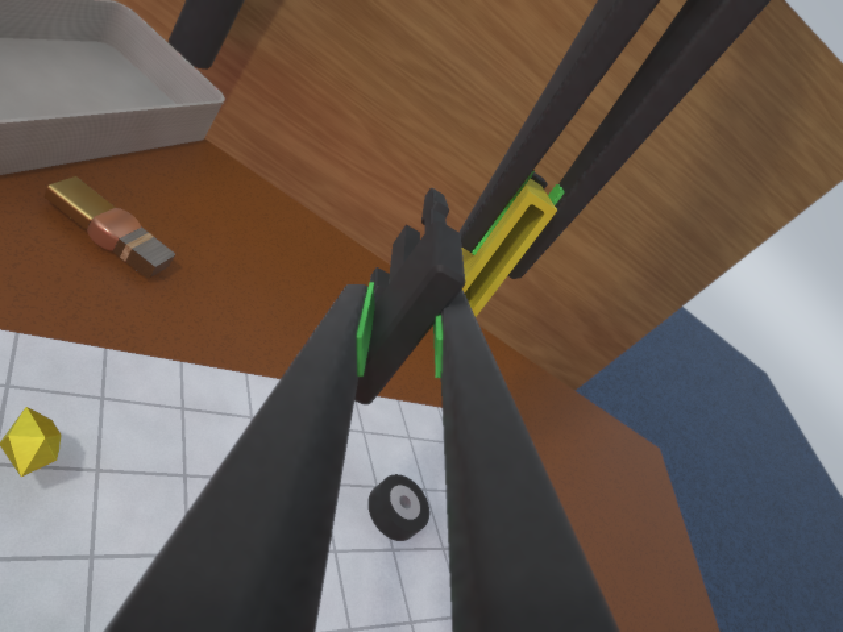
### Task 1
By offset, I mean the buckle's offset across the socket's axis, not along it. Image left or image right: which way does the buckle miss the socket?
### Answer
Image left

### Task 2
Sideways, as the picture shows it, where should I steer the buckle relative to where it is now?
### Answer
Further right

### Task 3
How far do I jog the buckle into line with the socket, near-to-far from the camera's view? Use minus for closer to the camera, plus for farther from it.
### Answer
+10 mm

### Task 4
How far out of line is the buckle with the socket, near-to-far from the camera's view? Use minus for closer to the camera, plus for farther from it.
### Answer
-10 mm

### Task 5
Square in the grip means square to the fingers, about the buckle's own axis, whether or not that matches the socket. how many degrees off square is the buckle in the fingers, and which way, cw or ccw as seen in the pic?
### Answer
32° cw

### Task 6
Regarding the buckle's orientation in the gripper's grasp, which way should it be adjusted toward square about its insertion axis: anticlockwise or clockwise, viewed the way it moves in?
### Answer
Anticlockwise

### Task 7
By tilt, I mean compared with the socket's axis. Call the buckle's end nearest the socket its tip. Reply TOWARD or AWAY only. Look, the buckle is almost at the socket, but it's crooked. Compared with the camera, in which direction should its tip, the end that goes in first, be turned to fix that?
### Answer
AWAY

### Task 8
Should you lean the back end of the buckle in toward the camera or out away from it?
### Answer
toward
